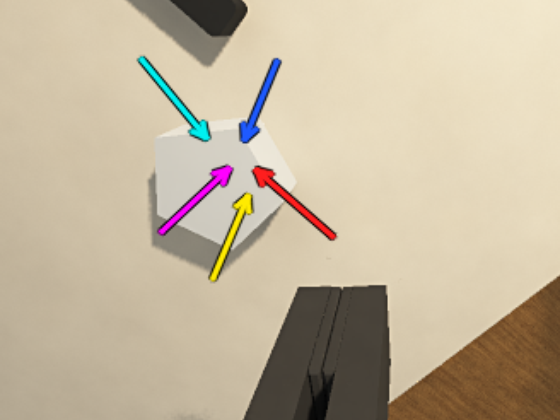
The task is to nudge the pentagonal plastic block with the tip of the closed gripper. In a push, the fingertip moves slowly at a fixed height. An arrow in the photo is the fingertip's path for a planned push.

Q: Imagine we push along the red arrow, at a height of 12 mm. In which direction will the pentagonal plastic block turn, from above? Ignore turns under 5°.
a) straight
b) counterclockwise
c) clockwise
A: b
